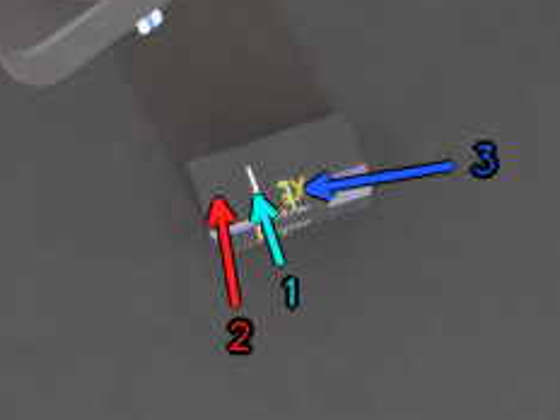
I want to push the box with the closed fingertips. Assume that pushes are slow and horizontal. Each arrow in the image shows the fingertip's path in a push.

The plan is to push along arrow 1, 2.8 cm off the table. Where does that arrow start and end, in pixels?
From (279, 262) to (258, 198)

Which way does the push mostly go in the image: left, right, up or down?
up

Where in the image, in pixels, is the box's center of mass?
(281, 185)

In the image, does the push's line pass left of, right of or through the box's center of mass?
Left of it

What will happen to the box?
It slides, and turns clockwise by about 25° (seen from above).
